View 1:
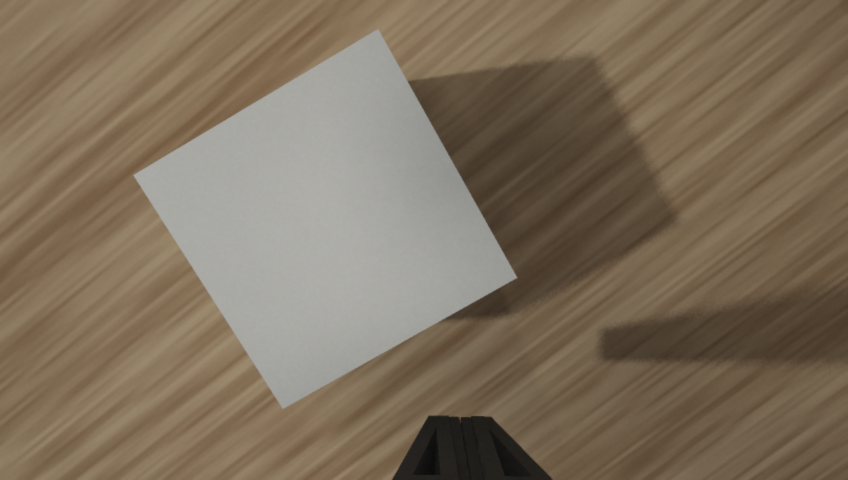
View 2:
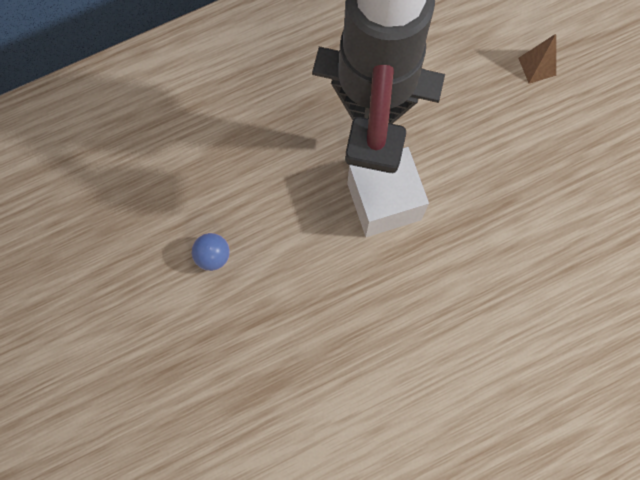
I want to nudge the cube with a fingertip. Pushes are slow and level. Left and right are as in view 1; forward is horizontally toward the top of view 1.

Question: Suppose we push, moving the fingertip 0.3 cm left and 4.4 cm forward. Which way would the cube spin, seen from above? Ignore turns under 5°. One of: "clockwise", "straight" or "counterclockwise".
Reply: counterclockwise

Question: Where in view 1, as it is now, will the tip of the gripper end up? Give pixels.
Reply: [447, 234]

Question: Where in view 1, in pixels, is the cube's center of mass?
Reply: [347, 216]

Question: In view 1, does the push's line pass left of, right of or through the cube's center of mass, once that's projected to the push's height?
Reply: Right of it

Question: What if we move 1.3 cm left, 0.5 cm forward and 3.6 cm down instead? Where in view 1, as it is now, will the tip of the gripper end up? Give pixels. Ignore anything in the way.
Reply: [403, 357]

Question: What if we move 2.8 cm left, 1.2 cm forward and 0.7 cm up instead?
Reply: [323, 400]

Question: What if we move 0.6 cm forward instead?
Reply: [459, 411]

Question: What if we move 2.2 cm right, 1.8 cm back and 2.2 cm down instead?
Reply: [535, 461]

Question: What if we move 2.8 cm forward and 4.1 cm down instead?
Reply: [448, 275]
